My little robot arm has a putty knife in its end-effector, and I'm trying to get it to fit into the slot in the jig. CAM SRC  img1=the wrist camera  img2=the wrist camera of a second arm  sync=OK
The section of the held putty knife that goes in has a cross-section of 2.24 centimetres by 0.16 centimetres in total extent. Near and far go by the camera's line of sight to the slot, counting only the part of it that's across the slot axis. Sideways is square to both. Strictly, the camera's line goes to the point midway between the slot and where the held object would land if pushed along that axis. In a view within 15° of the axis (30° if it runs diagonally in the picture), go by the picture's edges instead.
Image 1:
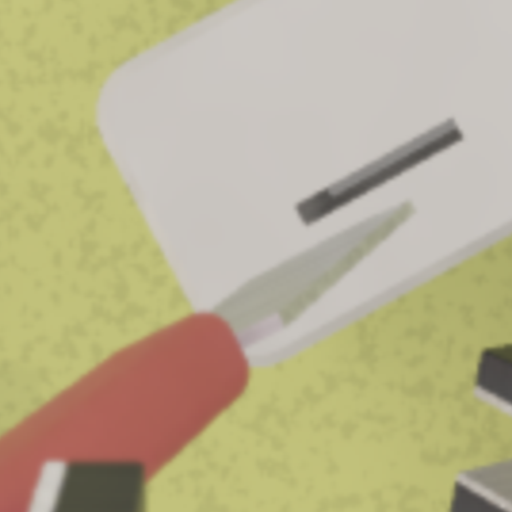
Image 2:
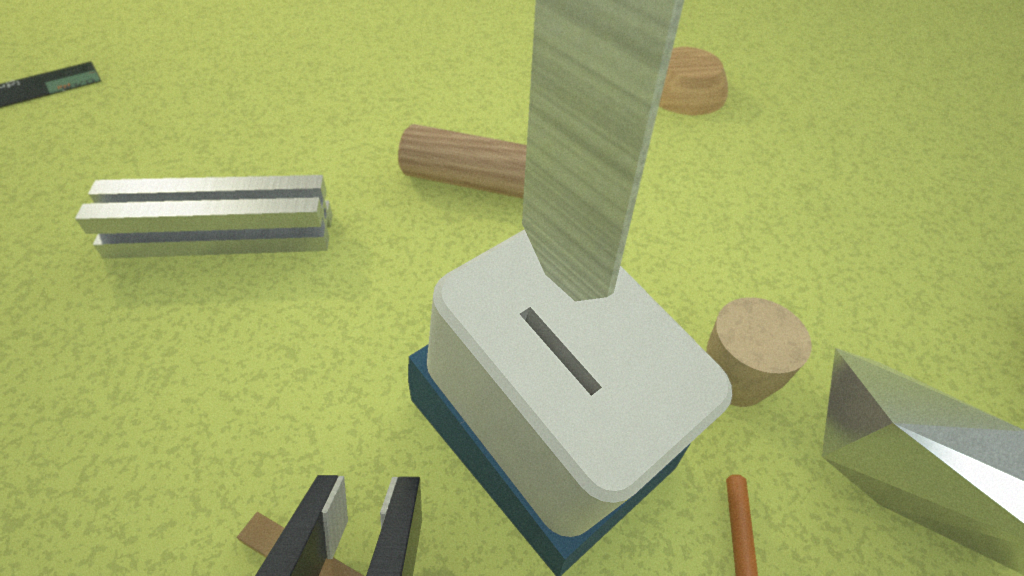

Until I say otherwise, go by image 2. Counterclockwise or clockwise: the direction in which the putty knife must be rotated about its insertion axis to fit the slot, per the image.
counterclockwise

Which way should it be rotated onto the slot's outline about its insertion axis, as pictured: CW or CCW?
CCW

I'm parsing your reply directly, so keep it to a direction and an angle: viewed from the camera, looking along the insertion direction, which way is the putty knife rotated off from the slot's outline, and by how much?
clockwise 2°

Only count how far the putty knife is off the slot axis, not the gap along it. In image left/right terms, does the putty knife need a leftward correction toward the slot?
No

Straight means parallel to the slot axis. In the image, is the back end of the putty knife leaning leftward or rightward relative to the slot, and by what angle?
Leftward, 10°

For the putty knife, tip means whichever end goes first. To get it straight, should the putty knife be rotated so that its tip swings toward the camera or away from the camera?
Away from the camera

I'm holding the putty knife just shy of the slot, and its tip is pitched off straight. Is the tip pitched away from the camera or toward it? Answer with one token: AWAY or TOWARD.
TOWARD

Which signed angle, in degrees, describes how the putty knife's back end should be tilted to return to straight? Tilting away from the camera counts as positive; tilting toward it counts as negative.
-5°
